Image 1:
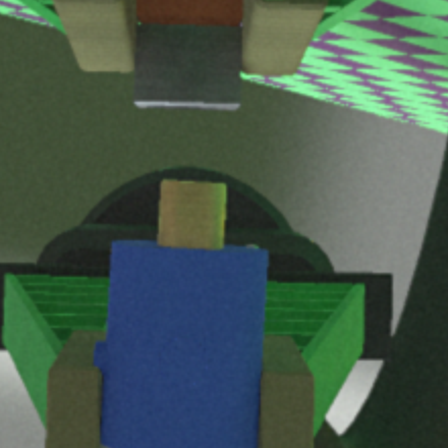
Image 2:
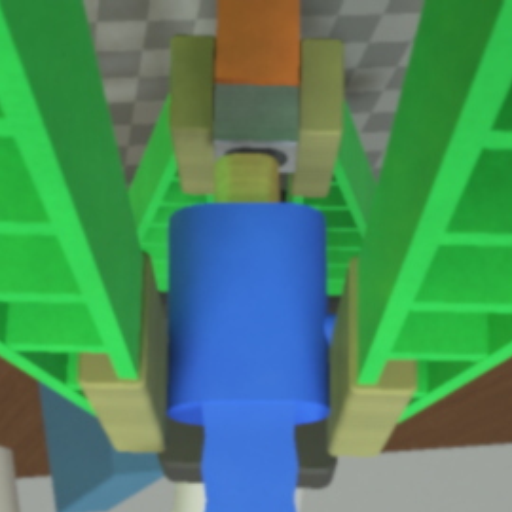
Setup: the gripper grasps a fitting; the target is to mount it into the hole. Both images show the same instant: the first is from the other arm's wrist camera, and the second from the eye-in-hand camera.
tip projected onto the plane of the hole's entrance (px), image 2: (247, 101)
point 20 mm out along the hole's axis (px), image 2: (253, 267)
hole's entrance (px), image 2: (255, 158)
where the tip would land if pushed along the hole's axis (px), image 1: (196, 113)
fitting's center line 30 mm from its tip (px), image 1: (182, 380)
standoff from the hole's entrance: 10.5 mm
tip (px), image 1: (194, 182)

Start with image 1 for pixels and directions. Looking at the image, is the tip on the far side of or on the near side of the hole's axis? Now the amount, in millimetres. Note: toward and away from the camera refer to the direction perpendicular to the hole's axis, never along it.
far side, 18.2 mm

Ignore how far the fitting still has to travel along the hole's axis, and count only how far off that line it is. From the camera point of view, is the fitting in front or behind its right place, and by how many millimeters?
Behind, 18.2 mm

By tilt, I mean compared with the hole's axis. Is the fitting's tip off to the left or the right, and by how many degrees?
The right, 2°
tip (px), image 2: (246, 163)
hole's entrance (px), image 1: (187, 107)
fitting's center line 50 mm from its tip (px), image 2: (249, 484)

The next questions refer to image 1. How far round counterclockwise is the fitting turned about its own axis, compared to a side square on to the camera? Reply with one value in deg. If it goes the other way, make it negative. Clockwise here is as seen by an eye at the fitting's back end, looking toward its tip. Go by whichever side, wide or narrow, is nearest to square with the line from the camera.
0
